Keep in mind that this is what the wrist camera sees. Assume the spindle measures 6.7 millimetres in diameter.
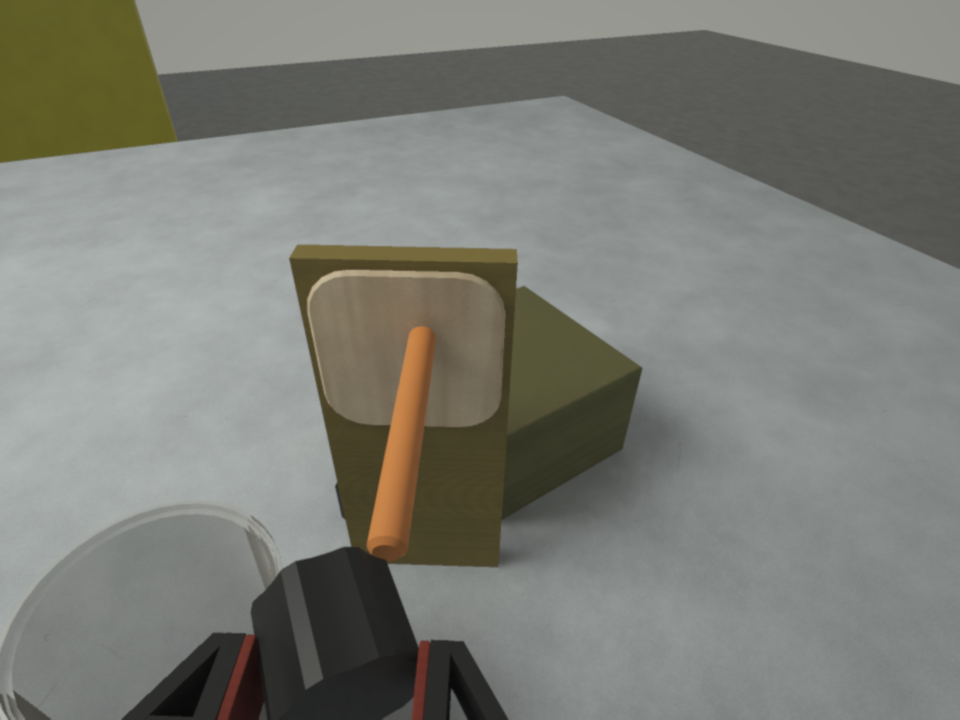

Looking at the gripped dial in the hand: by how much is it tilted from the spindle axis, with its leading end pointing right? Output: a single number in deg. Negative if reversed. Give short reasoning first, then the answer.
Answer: Leading end at (322, 591)
10 mm back along its center line: (339, 654)
If it were straight, that would be at (305, 661)
The difference has a component of 32.5 px right
At about 7.51 px/mm, that's 32.5 / 7.51 = 4.3 mm
Its back end leans asin(4.3 / 10) = 25° that way, so its leading end points left
=> -25
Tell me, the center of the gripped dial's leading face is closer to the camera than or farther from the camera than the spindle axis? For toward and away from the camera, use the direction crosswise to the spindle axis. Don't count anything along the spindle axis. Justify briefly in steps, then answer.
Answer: Leading end at (322, 591), spindle at (386, 553)
Gap along the axis ≈ 8.6 mm
Pushed straight on, it lands at (335, 540)
Its miss has a component of 4.6 px closer to the camera
Scale that way ≈ 3.53 px/mm
Offset = 4.6 / 3.53 = 1.3 mm
=> closer
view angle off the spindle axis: 58°
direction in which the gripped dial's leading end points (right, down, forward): [-0.41, -0.57, 0.71]
